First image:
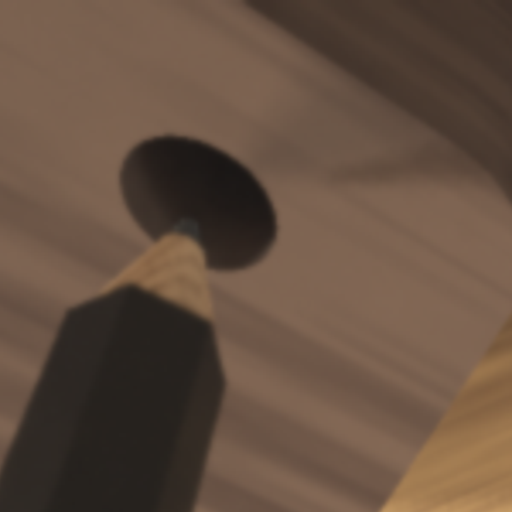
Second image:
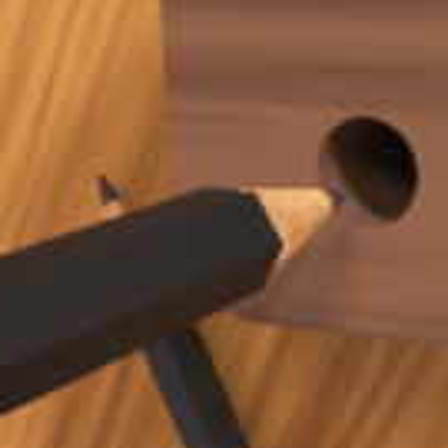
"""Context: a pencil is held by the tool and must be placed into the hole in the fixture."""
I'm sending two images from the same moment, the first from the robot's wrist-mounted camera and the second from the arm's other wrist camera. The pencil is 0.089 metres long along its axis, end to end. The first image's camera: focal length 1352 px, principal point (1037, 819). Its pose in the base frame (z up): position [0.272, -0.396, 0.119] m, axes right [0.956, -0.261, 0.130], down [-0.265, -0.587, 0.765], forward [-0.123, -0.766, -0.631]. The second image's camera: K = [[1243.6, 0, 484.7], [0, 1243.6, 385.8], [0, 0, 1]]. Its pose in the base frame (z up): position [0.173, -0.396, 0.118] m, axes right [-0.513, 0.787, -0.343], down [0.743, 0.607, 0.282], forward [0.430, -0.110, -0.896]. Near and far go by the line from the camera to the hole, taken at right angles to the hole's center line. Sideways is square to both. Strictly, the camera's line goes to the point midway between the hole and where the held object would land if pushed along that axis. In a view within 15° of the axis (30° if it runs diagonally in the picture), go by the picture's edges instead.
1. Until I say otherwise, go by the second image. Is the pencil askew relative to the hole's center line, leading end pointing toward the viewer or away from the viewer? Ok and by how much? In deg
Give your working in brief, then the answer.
Leading end at (342, 195)
30 mm back along its center line: (115, 287)
If it were straight, that would be at (140, 260)
The difference has a component of 33.6 px away from the viewer
At about 12.2 px/mm, that's 33.6 / 12.2 = 2.8 mm
Its back end leans asin(2.8 / 30) = 5° that way, so its leading end points toward the viewer
So: Toward, 5 deg

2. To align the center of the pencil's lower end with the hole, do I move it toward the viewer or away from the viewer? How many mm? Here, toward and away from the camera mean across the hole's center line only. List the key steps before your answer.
The second image: leading end at (342, 195), hole at (366, 172)
The first image: leading end at (190, 224), hole at (200, 205)
Let g be the gap along the axis, d the offset away from the second image's camera, and s the offset downward in the second image
s ≈ 1.2 mm
In the second image it looks 2.6 mm out along the axis: 0.45 g + 0.89 d - 0.01 s = 2.6
In the first image it looks 1.5 mm out along the axis: 0.54 g - 0.31 d - 0.78 s = 1.5
Solving: g = 4.8 mm, d = 0.5 mm
So: Toward, 0.5 mm

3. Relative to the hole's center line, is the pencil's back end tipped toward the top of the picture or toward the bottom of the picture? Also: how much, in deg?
Down, 2 deg
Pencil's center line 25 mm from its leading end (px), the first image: (122, 427)
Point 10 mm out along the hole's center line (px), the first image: (162, 275)
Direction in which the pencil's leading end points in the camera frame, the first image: [-0.23, -0.75, 0.62]
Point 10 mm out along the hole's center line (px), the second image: (315, 188)
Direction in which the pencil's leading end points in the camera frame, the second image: [0.41, -0.34, 0.85]
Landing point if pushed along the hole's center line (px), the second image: (366, 187)
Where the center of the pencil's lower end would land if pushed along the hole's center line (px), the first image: (208, 192)
